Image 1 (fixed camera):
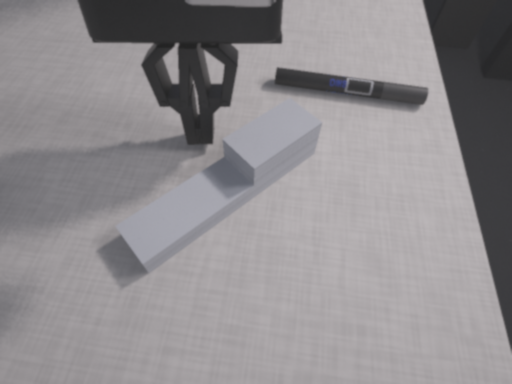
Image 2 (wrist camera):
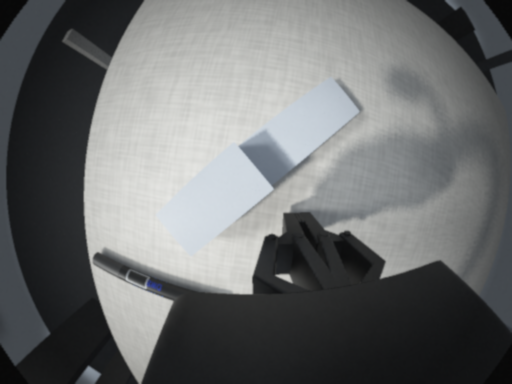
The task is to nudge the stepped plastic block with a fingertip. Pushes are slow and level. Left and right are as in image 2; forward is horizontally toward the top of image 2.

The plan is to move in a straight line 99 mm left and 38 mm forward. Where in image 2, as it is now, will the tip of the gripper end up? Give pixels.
[168, 176]

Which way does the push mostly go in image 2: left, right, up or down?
left

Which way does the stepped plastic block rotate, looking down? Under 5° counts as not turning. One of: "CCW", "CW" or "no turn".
CW

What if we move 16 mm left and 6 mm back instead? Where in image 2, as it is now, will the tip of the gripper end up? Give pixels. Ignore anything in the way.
[275, 233]
